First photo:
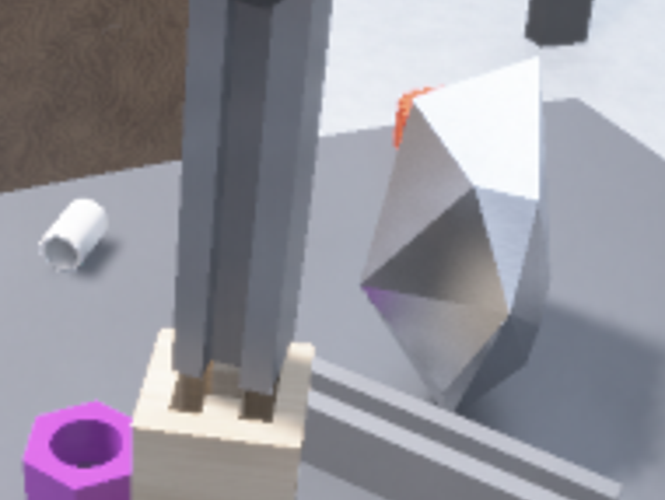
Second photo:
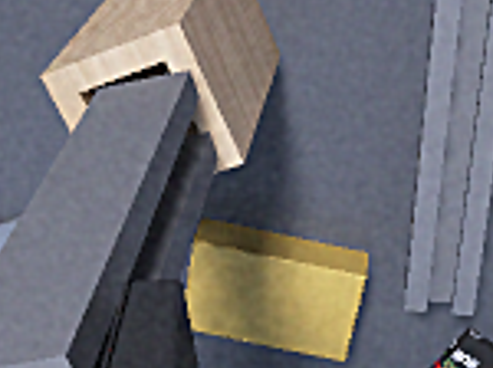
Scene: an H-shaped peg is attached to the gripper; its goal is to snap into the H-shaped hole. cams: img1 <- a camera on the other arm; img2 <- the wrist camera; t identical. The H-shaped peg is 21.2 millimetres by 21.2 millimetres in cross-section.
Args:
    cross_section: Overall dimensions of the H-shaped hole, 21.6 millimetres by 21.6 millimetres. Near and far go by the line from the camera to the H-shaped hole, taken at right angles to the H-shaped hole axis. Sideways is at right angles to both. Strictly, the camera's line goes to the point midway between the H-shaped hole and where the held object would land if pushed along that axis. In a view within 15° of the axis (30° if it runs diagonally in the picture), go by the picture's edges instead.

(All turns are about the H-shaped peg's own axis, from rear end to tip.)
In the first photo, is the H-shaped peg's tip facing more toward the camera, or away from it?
away

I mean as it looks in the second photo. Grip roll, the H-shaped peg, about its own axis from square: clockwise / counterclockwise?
counterclockwise

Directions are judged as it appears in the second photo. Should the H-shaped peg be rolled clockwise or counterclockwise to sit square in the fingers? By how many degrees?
clockwise, 9.5°

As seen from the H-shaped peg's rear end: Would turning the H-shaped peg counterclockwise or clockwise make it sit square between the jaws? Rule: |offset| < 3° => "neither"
clockwise

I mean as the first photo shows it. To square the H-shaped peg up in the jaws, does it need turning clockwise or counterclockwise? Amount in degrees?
clockwise, 9.5°
